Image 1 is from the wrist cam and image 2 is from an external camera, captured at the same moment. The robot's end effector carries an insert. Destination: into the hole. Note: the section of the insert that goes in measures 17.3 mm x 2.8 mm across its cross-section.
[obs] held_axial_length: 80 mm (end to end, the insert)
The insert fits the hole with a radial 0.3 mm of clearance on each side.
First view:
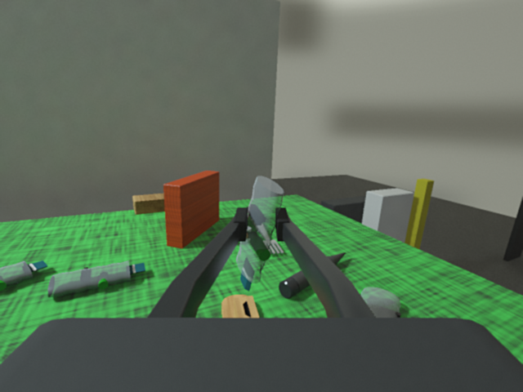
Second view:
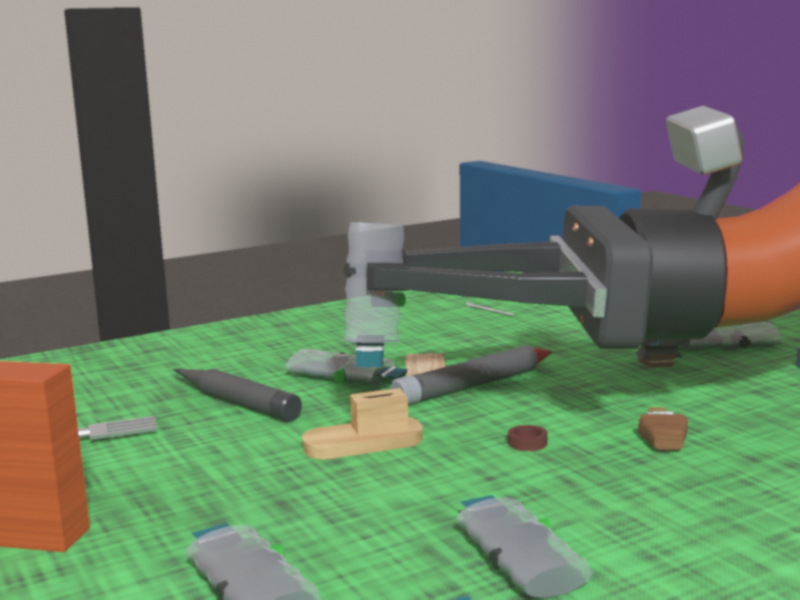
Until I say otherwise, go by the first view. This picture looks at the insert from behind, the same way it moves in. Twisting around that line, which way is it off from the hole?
Counterclockwise.
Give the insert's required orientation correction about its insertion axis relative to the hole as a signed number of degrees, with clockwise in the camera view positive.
10°
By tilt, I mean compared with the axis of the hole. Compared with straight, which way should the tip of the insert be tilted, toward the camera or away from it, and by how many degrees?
Toward the camera, 6°
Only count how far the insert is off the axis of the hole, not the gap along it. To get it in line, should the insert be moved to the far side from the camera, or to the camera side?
To the camera side, 4.3 mm.
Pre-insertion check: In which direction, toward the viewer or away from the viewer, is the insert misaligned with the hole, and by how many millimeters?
Away from the viewer, 4.3 mm
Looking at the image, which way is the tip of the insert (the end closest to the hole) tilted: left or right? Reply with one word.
left
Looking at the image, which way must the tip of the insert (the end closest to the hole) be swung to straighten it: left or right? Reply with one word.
right
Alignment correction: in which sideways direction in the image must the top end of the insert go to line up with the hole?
Left
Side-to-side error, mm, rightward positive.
-2.5 mm
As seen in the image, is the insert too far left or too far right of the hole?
Too far left
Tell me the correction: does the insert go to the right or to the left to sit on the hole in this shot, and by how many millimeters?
To the right, 2.5 millimeters
